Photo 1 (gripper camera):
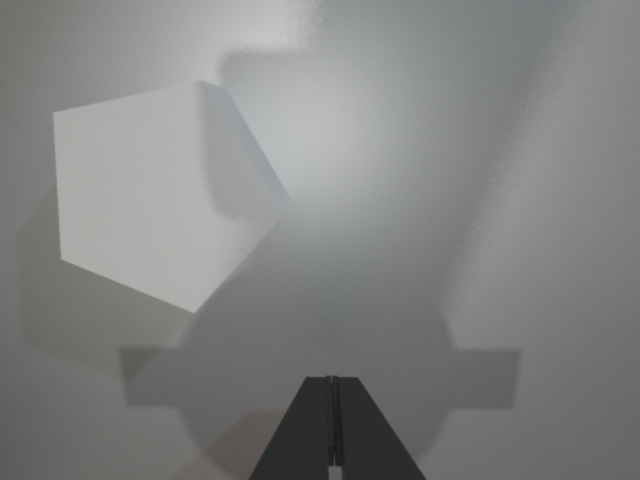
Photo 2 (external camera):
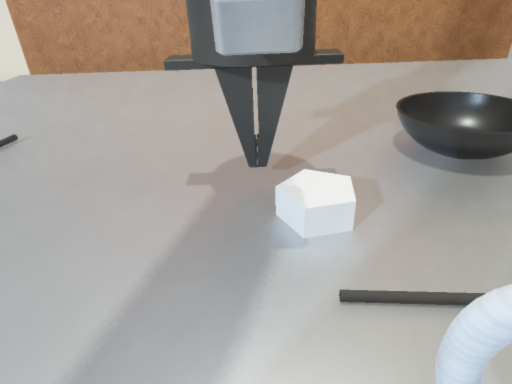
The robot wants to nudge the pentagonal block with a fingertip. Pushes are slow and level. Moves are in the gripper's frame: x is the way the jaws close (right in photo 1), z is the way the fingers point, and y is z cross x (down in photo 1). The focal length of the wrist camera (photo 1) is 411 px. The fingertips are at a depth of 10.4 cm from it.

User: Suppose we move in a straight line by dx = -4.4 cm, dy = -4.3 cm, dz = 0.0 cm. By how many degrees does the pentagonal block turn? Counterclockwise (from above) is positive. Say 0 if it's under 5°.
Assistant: -44

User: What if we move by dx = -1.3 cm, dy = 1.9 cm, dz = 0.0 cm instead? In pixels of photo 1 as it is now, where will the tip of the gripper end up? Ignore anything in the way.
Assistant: [281, 445]

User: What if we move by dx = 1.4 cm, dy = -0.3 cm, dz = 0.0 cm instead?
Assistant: [388, 376]
